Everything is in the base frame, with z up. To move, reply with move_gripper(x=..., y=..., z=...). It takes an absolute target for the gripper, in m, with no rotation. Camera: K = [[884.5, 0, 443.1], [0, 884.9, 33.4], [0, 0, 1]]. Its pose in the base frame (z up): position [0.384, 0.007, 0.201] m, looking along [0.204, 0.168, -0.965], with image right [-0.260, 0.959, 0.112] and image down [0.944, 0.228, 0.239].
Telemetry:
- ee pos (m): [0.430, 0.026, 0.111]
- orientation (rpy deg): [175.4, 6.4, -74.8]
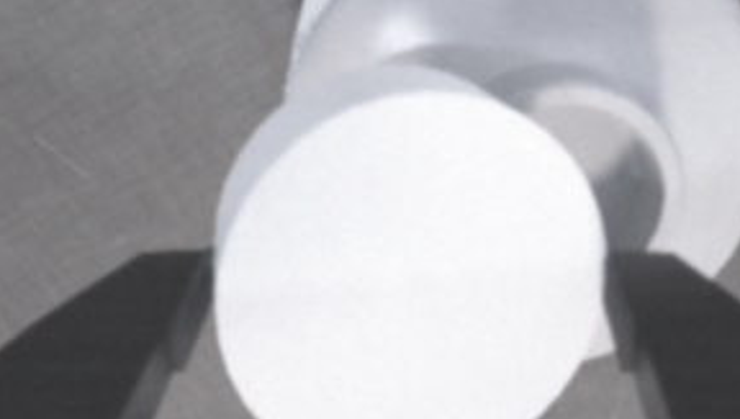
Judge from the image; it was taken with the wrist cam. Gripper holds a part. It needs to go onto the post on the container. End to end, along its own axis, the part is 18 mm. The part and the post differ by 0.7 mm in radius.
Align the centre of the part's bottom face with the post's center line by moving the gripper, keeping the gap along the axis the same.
move_gripper(x=0.426, y=0.051, z=0.111)
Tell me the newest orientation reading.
[175.4, 6.4, -74.8]
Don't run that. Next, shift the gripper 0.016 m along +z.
move_gripper(x=0.430, y=0.026, z=0.127)
